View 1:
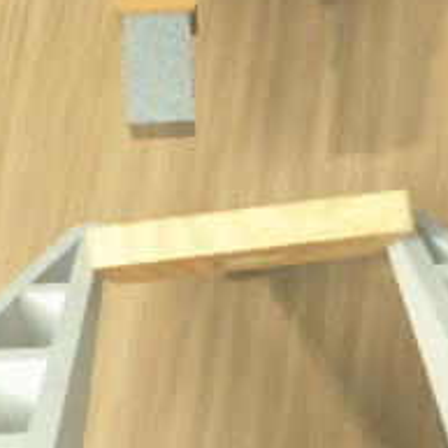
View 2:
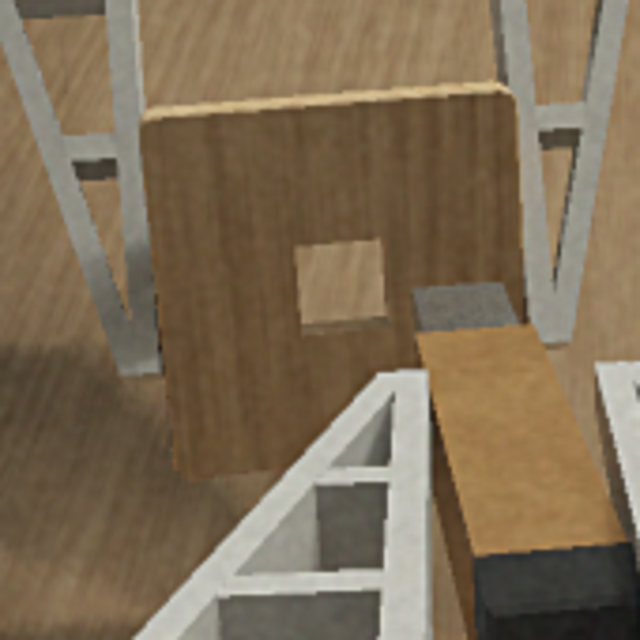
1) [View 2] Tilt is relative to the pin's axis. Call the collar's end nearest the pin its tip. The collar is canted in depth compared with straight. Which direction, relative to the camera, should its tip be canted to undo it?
Away from the camera
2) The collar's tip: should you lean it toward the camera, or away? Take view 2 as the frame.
away
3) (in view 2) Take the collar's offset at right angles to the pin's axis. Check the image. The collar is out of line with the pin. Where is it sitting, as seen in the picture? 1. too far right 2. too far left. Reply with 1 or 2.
2
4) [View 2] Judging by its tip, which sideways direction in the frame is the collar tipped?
Right
